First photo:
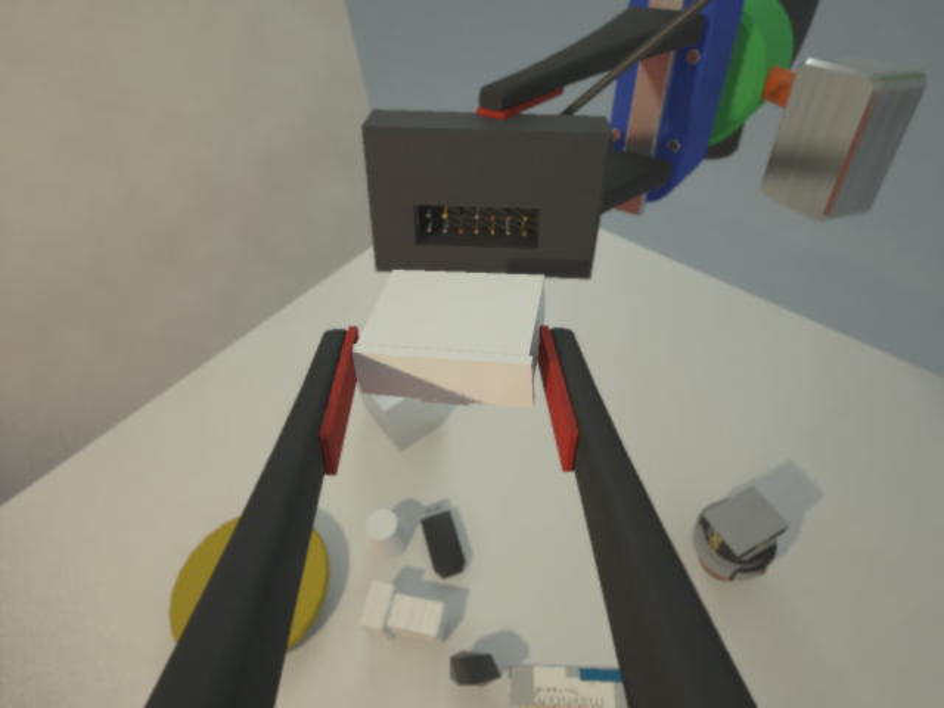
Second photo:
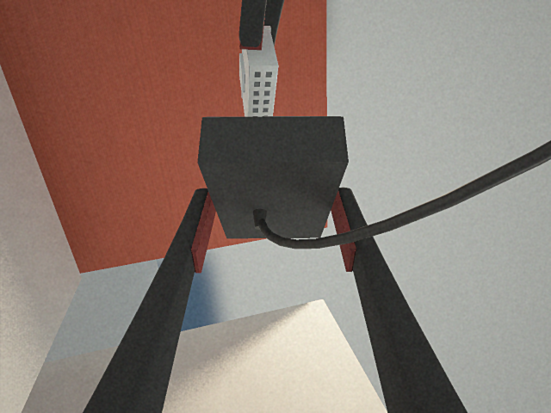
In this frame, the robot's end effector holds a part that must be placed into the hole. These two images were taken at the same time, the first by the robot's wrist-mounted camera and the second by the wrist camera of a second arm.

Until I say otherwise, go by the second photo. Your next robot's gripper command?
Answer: Swing the part's rear end 7 degrees right and 9 degrees toward the camera, pivoting on its leading end. Twist it 6 degrees clockwise, as seen from its rear end. Then slide it straight in.
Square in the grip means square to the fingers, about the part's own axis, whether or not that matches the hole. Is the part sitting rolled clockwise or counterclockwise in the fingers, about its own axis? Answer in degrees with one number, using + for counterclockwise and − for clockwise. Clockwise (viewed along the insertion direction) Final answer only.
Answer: 7
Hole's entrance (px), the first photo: (476, 227)
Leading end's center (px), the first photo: (469, 292)
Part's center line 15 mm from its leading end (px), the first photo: (454, 338)
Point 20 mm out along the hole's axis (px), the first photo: (472, 264)
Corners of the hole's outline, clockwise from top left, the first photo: (413, 204), (541, 209), (537, 248), (414, 244)
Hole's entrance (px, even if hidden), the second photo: (260, 171)
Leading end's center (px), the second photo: (261, 102)
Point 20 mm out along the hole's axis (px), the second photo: (260, 126)
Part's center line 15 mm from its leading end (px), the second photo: (257, 79)
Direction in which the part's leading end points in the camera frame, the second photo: [0.13, 0.83, -0.55]
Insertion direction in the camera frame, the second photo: [0.01, 0.91, -0.42]
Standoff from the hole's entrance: 3.25 cm
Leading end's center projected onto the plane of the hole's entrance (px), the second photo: (260, 171)
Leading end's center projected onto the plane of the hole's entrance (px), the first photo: (476, 227)
